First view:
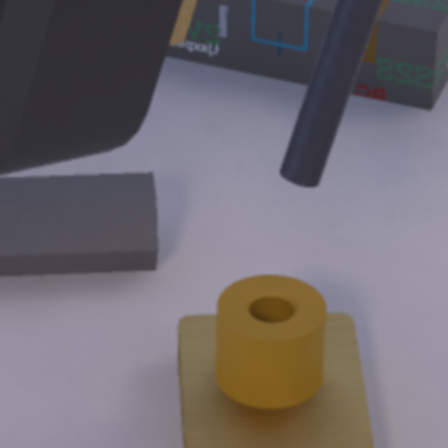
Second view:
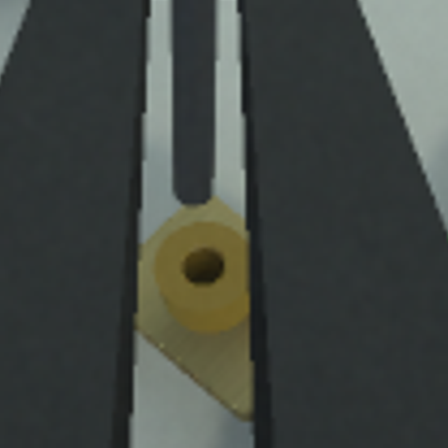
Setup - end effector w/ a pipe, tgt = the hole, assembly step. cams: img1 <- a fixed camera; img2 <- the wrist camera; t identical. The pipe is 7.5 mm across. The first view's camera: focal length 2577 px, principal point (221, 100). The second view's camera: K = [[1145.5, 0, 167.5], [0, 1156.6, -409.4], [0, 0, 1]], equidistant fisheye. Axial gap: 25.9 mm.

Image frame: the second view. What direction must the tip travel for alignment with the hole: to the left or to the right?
left

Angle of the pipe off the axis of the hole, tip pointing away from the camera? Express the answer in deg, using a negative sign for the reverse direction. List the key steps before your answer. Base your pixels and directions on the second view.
If it were straight, the pipe would be seen about 25° from end-on
It's seen about 41° from end-on
Its top leans 41 - 25 = 16° further from the camera, so its tip points nearer to the camera
So: -16

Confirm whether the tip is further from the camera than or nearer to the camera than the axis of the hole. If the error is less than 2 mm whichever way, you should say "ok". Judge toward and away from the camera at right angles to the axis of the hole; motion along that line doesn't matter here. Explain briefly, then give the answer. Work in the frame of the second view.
The second view: tip at (193, 191), hole at (203, 265)
The first view: tip at (299, 177), hole at (271, 306)
Let g be the gap along the axis, d the offset away from the second view's camera, and s the offset to the right in the second view
s ≈ 1.7 mm
In the second view it looks 14.1 mm out along the axis: 0.36 g + 0.93 d - 0.01 s = 14.1
In the first view it looks 23.0 mm out along the axis: 0.8 g + 0.53 d - 0.28 s = 23.0
Solving: g = 25.9 mm, d = 5.1 mm
So: further

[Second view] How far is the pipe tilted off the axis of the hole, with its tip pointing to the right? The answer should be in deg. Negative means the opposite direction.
-9
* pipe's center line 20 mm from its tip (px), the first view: (333, 77)
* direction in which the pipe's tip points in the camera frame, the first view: [-0.29, 0.88, 0.38]
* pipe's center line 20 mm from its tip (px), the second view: (193, 117)
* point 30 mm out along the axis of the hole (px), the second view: (188, 209)
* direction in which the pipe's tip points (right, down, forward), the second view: [0.01, 0.94, 0.33]
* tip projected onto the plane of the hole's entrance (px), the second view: (205, 241)
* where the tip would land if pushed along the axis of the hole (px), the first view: (294, 295)

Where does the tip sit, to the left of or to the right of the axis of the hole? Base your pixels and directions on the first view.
right

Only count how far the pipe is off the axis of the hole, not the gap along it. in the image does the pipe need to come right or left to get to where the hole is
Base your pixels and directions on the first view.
left

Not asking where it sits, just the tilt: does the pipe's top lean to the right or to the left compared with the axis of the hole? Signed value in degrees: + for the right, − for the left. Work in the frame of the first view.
15

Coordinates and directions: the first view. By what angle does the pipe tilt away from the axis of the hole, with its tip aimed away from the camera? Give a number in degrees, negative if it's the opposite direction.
-9

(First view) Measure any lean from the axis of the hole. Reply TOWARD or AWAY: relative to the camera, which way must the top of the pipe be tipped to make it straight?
TOWARD
